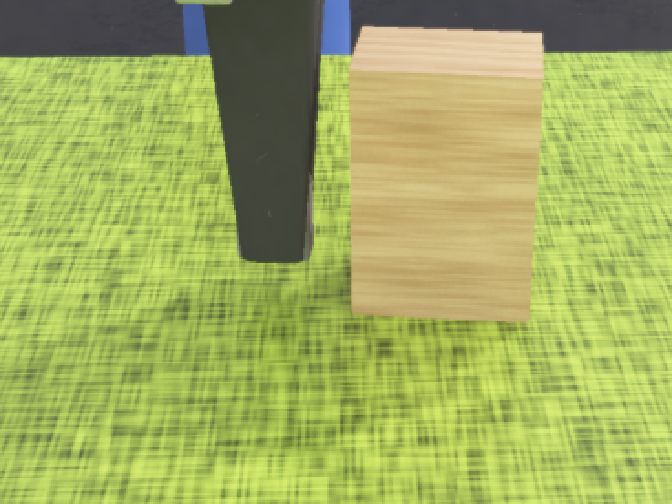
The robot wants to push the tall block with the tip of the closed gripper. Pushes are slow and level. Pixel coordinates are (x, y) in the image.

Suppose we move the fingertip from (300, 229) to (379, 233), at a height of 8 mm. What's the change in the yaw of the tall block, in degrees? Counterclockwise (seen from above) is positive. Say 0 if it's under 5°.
-11
